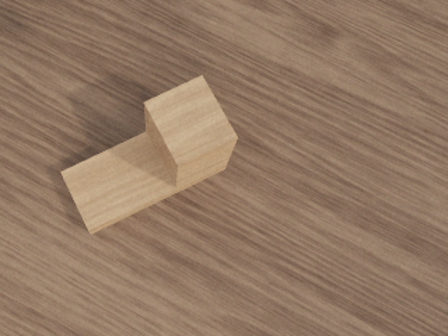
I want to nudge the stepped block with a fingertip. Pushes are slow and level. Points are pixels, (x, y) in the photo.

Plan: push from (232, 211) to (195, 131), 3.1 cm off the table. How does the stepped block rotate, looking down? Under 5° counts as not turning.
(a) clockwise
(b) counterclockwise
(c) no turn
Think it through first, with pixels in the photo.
In the photo, it goes mostly up.
The center of mass is at (168, 151).
The push's line passes right of the center of mass.
Pushing up, right of the center of mass, turns it counterclockwise.
Answer: b
